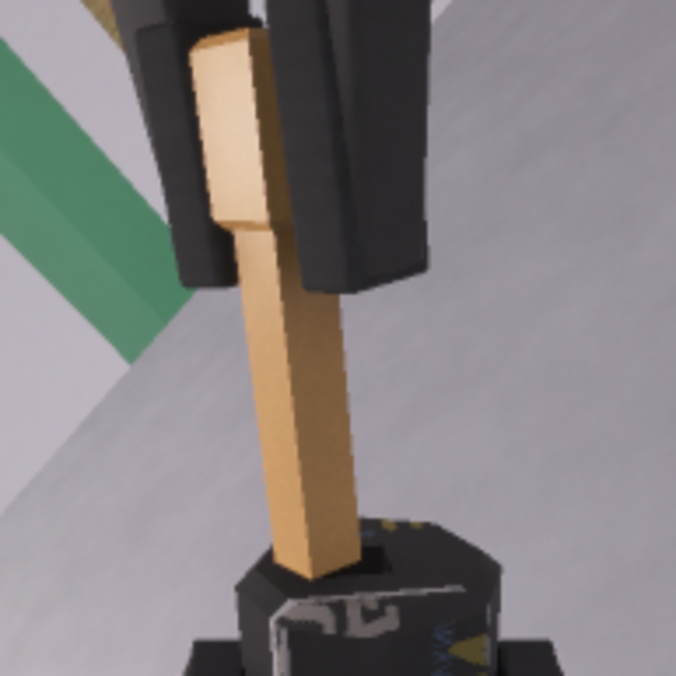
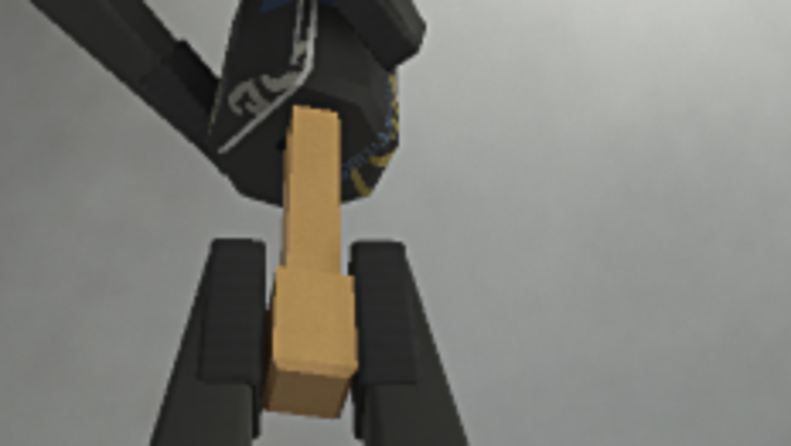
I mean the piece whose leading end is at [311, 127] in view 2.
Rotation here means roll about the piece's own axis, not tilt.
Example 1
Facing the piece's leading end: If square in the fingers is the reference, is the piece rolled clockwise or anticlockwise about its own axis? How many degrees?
anticlockwise, 9 degrees
